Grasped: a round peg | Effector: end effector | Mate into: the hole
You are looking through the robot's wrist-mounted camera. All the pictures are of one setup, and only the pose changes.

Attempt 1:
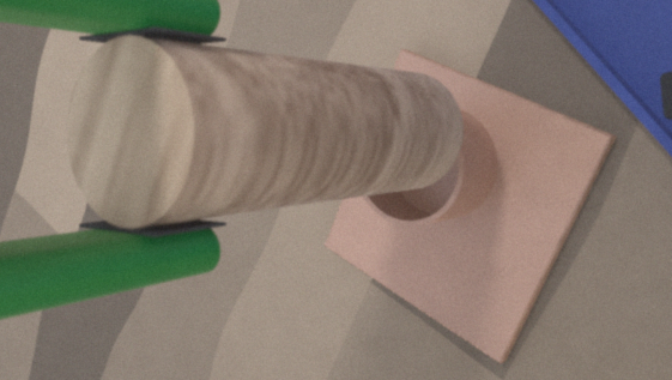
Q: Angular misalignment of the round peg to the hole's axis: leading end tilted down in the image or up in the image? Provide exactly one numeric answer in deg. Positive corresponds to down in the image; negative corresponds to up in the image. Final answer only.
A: 0
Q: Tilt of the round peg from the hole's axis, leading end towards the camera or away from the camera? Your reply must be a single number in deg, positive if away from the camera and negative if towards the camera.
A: 1
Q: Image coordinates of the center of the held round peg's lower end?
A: [407, 130]
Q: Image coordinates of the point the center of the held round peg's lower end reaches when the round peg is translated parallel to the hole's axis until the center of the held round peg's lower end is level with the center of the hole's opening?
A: [426, 130]

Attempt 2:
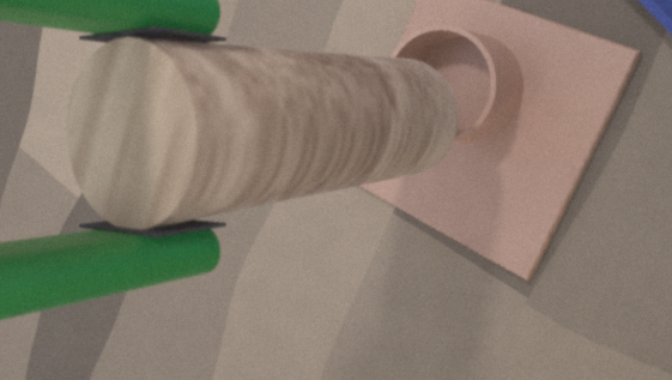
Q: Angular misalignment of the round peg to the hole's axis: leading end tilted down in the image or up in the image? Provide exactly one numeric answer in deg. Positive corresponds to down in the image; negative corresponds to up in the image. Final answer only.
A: -2
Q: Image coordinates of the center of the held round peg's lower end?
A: [401, 117]
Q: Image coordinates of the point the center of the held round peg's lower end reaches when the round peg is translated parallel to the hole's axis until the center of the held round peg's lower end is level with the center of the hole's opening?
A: [434, 117]

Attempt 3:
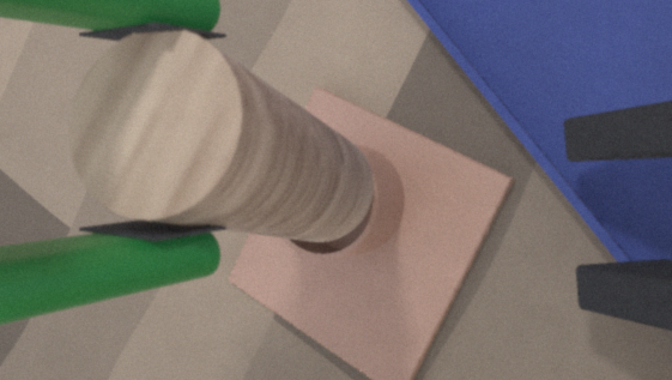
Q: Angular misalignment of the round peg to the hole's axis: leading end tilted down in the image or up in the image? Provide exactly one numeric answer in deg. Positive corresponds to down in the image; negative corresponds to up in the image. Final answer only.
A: 5
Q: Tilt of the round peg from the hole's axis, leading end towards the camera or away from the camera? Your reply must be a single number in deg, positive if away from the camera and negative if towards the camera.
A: 9
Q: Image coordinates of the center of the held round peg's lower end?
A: [318, 186]
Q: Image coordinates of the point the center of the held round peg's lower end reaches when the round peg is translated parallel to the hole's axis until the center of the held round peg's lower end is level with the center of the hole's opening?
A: [322, 186]
